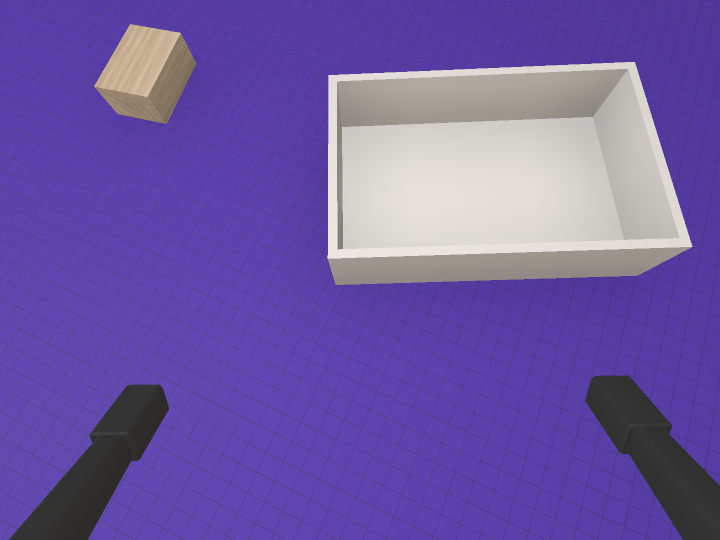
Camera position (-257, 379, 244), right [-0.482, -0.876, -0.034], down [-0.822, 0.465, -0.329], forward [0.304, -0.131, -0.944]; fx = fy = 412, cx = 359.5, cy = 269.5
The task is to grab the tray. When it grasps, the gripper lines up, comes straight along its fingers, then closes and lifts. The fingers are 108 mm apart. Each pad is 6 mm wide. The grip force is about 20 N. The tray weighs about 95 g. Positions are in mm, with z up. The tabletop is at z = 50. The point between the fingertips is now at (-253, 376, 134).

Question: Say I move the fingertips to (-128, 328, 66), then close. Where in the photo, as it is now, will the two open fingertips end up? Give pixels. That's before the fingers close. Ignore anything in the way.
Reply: (233, 136) and (440, 128)

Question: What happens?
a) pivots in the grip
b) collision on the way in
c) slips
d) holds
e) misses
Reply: d
